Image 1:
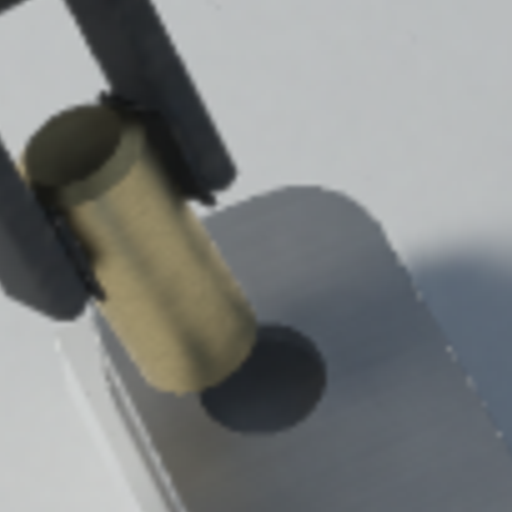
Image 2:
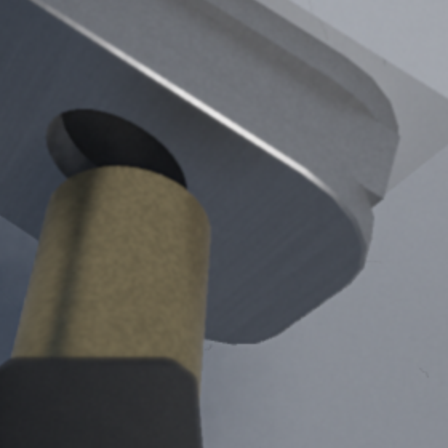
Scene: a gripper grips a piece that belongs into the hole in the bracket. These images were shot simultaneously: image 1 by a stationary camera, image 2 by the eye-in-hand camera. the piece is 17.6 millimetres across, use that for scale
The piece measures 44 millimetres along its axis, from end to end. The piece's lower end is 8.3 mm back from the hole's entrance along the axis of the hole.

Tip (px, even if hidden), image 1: [202, 348]
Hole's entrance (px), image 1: [261, 378]
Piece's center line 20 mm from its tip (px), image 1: [146, 260]
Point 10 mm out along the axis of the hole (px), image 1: [255, 340]
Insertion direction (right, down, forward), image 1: [0.00, 0.57, 0.82]
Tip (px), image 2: [129, 211]
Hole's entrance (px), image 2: [114, 164]
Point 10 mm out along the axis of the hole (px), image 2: [78, 232]
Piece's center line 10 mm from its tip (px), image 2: [117, 290]
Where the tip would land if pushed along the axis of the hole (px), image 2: [158, 153]
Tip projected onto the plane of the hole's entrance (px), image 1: [208, 380]
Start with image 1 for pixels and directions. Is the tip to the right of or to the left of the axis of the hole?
Left
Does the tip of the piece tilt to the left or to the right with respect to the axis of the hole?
Right
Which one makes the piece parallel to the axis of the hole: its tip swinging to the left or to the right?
Left
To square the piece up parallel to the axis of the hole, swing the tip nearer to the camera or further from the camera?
Further
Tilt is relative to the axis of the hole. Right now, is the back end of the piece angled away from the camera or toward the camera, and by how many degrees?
Away from the camera, 9 degrees
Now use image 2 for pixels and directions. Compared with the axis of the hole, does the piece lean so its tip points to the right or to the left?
Left
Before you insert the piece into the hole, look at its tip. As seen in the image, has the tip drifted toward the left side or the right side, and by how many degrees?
The left side, 14 degrees
